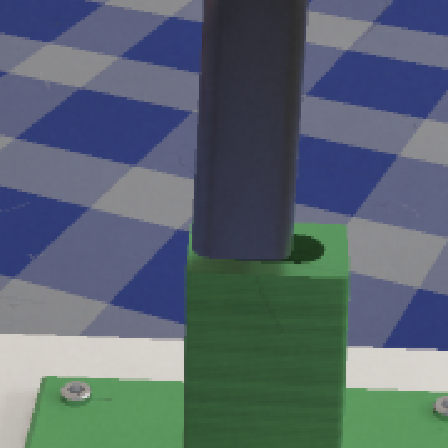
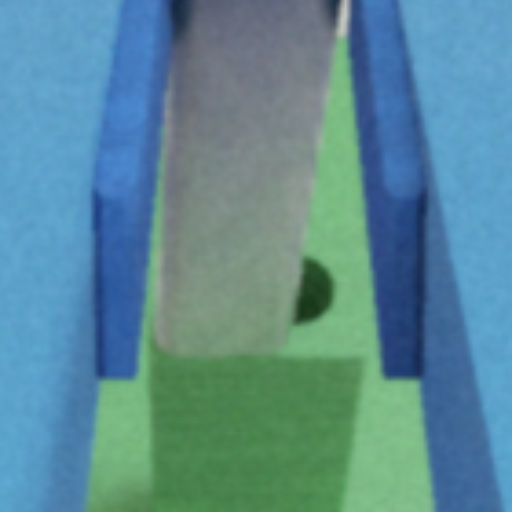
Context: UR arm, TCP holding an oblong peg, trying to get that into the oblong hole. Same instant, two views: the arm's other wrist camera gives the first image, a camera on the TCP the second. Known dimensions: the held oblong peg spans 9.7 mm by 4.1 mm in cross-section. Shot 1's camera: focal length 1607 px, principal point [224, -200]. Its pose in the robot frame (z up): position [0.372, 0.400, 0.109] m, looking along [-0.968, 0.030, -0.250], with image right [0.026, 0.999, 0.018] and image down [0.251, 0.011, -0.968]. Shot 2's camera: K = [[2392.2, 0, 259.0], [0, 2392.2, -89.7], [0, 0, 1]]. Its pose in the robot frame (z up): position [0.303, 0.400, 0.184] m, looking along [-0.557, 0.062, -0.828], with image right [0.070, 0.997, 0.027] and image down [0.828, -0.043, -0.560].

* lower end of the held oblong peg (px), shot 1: [241, 248]
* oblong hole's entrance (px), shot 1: [268, 247]
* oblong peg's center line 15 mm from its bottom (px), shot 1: [250, 102]
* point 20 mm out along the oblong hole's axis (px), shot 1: [273, 58]
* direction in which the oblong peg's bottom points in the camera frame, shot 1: [-0.05, 0.97, 0.22]
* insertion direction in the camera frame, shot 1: [-0.02, 0.97, 0.25]
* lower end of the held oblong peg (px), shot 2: [223, 328]
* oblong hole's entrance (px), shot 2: [258, 289]
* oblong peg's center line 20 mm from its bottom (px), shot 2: [237, 189]
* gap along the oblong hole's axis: 2 mm
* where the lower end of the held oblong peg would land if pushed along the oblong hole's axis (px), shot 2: [222, 340]
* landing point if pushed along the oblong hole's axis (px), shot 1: [241, 268]
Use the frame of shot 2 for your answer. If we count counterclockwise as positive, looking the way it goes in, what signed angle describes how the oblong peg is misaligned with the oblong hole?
3.3°
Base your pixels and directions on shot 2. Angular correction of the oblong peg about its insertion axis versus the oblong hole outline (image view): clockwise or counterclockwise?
clockwise
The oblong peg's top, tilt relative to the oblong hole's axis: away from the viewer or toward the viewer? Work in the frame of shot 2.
away
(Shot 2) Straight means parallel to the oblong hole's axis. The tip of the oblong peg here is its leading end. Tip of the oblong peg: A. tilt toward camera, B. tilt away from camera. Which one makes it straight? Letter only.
B
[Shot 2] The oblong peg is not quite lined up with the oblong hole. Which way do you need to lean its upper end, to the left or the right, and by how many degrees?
To the left, 1.7°
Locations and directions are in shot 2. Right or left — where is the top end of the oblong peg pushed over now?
It is pushed over to the right.
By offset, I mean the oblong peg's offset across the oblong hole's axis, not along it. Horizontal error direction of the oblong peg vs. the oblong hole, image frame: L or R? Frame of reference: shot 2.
L
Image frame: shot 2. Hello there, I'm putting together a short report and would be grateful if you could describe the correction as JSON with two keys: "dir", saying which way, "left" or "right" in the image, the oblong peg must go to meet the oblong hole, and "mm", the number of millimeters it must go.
{"dir": "right", "mm": 2}
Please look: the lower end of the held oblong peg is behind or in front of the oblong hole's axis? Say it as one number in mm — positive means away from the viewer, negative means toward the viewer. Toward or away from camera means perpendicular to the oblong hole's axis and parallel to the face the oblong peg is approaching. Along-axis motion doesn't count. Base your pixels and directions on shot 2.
-4
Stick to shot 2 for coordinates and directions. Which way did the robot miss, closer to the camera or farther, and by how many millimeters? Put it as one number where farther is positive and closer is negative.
-4 mm
